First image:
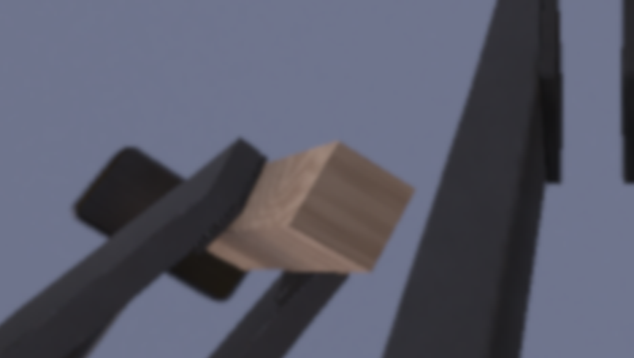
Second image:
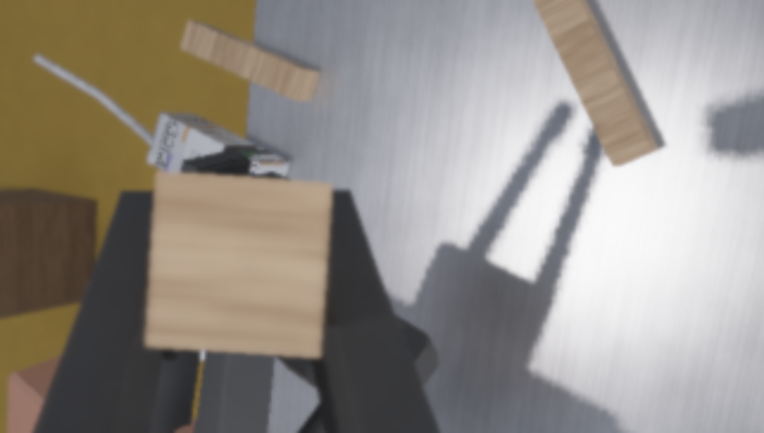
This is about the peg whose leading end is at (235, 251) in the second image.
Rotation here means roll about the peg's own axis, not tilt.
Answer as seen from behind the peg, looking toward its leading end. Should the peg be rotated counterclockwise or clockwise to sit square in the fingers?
counterclockwise
